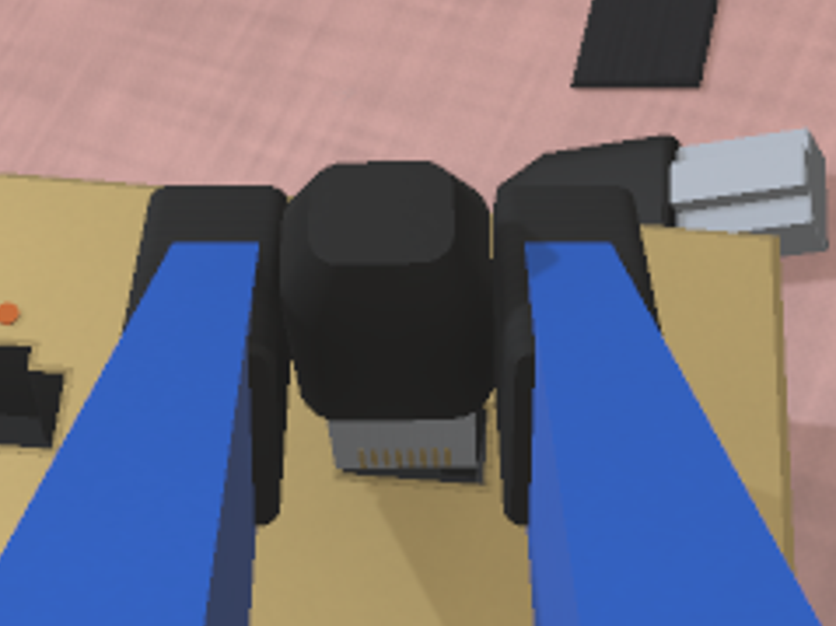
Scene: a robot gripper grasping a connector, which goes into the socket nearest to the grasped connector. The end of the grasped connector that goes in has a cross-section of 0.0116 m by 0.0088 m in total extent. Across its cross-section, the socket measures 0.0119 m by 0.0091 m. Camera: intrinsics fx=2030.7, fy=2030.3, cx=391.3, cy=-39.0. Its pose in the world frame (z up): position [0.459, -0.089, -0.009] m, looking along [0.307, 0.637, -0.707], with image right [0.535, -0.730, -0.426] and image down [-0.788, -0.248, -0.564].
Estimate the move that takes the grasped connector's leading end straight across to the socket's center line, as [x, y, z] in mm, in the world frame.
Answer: [0.6, -0.6, -0.4]
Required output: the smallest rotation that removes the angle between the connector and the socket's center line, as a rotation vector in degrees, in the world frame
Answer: [4, 3, 0]
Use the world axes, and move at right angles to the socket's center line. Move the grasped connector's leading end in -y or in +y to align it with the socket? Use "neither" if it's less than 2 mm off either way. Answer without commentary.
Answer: neither
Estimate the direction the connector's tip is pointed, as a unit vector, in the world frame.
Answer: [-0.20, 0.32, -0.93]
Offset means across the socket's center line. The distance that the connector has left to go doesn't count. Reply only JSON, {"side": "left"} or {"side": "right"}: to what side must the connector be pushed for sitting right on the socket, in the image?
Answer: {"side": "right"}
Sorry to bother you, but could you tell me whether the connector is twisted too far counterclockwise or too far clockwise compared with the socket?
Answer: Counterclockwise
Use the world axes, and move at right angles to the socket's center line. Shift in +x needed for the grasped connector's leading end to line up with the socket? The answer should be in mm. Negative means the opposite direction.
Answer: 1
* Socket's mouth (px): [415, 440]
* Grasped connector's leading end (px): [406, 431]
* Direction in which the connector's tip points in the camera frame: [0.05, 0.60, 0.80]
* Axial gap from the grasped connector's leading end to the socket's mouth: 2 mm
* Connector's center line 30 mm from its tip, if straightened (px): [423, 259]
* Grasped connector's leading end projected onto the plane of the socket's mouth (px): [405, 441]
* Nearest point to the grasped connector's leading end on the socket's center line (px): [416, 430]
